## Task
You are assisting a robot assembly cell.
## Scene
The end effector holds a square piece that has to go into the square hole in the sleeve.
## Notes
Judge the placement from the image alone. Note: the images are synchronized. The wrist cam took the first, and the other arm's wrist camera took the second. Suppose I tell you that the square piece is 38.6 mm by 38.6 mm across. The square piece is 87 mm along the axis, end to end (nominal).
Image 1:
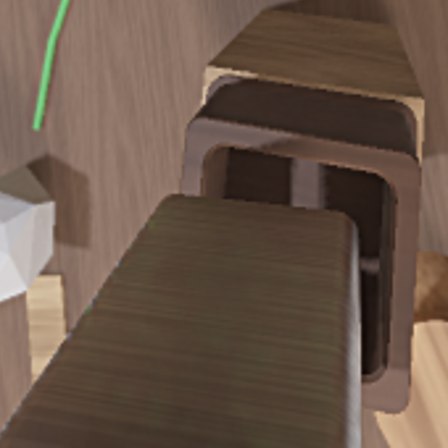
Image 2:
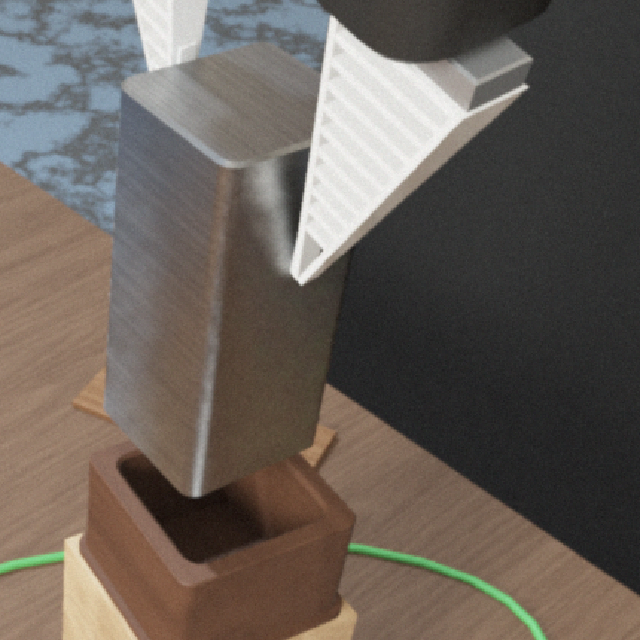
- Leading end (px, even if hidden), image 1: [254, 309]
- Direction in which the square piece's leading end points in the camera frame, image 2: [-0.03, 0.73, 0.69]
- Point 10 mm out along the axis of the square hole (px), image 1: [286, 281]
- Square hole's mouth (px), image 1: [291, 258]
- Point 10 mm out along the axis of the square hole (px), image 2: [224, 457]
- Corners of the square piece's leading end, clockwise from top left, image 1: [162, 195], [353, 215], [357, 437], [157, 402]
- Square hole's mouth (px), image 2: [220, 486]

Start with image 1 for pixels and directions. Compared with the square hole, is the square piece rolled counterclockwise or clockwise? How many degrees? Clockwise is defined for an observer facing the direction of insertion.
Counterclockwise, 5°

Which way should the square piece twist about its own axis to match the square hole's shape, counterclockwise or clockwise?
Clockwise
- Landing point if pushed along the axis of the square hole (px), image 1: [265, 266]
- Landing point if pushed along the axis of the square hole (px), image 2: [200, 476]

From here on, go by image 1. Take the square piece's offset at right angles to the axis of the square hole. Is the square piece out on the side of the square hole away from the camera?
Yes

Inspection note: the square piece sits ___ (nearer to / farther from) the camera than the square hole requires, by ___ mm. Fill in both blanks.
Farther from, 3.3 mm
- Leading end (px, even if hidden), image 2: [207, 425]

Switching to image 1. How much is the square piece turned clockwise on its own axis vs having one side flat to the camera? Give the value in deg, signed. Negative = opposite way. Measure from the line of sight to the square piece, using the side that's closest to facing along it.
-15

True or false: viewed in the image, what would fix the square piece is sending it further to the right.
True

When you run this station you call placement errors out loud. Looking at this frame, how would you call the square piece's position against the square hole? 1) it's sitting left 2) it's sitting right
1
